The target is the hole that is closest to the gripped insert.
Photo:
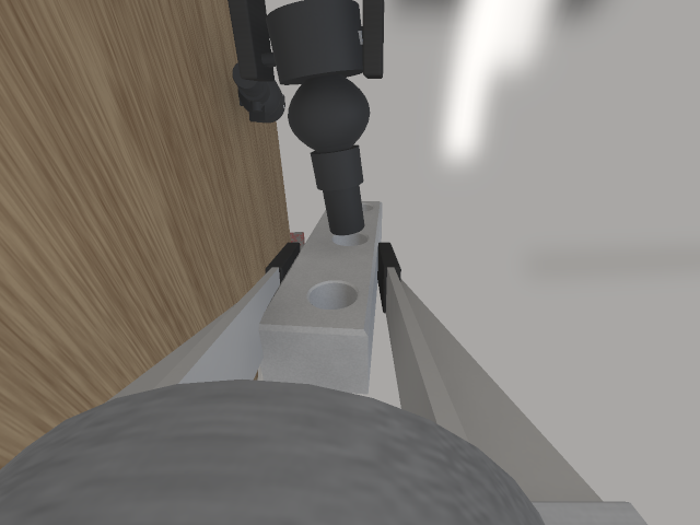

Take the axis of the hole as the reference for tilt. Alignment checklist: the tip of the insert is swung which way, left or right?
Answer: right
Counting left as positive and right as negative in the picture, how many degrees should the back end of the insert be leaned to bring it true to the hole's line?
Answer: -7°
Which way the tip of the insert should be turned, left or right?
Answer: It should be turned to the left.
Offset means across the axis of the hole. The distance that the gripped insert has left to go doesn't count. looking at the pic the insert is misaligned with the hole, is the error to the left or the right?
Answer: to the left
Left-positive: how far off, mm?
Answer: 1.3 mm
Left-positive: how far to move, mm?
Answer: -1.3 mm
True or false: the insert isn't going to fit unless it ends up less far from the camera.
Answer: False
